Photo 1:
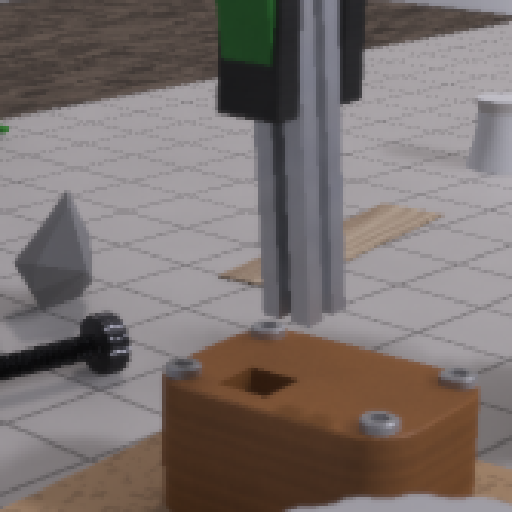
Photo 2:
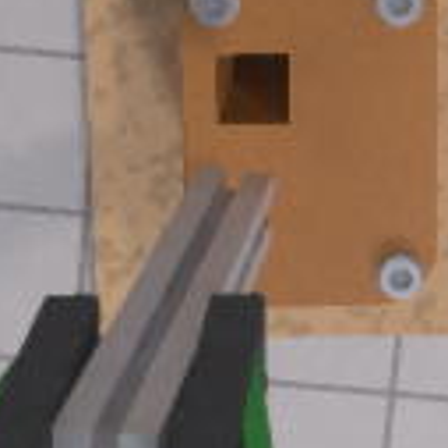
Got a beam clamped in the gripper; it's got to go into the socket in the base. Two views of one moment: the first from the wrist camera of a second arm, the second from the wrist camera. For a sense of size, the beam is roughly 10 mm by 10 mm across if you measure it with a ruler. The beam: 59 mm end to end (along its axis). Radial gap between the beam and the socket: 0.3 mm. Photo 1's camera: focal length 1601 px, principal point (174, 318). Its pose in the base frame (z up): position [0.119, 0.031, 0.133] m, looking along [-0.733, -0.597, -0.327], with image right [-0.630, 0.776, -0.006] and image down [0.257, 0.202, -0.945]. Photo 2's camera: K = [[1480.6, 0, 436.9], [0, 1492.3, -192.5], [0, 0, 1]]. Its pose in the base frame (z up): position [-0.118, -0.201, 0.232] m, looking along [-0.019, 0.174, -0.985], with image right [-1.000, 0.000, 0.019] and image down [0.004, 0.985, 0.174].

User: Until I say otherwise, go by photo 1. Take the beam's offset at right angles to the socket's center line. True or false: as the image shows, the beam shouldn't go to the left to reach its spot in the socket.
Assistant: False
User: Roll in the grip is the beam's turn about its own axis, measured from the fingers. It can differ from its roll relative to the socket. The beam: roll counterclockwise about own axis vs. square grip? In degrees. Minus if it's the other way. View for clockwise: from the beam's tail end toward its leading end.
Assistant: -4
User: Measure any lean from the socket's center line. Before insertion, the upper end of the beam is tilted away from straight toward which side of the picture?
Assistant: Left
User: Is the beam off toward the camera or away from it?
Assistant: toward
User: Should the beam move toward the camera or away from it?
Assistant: away
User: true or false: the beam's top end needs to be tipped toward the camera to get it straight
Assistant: false
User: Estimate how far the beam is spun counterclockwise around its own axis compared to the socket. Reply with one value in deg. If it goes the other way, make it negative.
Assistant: -4
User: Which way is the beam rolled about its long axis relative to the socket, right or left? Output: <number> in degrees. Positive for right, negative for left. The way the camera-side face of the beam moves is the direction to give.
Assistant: -4
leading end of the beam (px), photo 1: (304, 311)
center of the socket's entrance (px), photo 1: (258, 381)
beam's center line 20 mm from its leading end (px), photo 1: (300, 200)
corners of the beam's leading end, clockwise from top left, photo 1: (263, 314), (300, 295), (345, 308), (308, 327)
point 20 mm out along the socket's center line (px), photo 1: (259, 274)
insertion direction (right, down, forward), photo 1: [0.01, 0.95, 0.33]
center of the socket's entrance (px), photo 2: (252, 89)
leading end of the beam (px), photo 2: (234, 204)
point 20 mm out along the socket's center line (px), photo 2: (236, 145)
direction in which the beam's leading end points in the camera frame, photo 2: [0.08, -0.17, 0.98]
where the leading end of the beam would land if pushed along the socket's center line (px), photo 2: (247, 157)
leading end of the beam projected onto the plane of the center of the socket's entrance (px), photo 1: (302, 396)
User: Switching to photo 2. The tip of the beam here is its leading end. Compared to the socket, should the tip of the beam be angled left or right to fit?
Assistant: Left.
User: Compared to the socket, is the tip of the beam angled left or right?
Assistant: Right.
